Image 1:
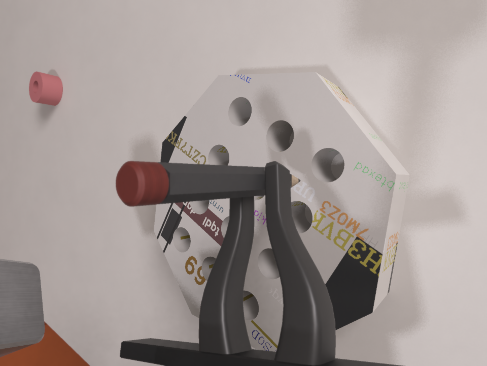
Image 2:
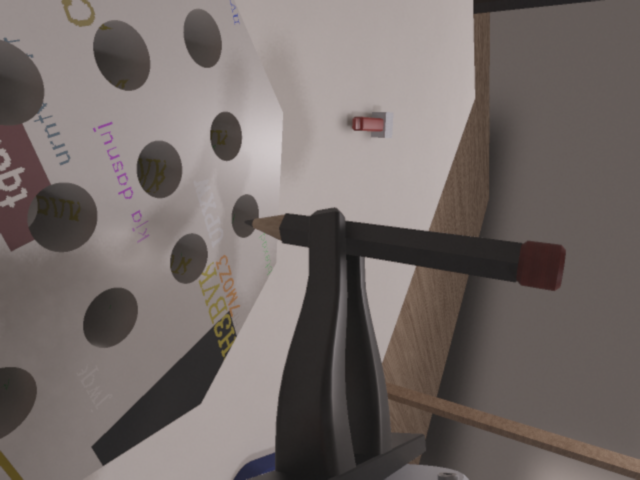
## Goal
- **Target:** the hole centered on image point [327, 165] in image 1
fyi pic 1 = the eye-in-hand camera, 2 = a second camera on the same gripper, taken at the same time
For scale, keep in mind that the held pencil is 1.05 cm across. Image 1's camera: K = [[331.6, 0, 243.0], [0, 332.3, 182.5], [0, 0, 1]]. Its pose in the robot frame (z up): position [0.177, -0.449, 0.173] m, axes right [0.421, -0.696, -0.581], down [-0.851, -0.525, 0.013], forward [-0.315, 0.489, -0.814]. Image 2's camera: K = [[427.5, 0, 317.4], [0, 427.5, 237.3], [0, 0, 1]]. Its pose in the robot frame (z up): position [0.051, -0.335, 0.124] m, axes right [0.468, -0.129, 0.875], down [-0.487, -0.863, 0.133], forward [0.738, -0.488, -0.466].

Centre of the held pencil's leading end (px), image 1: (299, 180)
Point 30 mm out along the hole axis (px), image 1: (297, 162)
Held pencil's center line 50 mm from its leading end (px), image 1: (229, 181)
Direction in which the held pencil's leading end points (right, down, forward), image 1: [0.58, -0.01, 0.81]
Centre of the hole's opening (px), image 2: (245, 216)
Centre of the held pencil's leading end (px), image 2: (245, 222)
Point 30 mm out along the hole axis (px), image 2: (321, 226)
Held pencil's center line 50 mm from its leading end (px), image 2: (397, 244)
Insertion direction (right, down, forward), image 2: [-0.87, -0.13, 0.47]
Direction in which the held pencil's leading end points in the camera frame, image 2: [-0.87, -0.13, 0.47]
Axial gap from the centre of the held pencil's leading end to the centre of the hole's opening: 9.0 mm
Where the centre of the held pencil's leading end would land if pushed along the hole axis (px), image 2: (223, 218)
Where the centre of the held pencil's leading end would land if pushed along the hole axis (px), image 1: (307, 180)
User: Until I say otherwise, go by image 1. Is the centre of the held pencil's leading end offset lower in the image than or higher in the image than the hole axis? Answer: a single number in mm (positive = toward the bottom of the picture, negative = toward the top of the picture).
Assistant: 7.2
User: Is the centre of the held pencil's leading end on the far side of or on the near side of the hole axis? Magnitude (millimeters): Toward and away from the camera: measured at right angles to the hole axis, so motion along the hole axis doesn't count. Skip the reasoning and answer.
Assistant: Far side, 9.1 mm
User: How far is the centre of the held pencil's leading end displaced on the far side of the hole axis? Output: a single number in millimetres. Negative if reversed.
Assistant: 9.1
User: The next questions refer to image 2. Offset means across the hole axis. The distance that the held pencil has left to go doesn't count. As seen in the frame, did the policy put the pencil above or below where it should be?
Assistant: Below
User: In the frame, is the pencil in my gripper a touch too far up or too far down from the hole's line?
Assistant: down
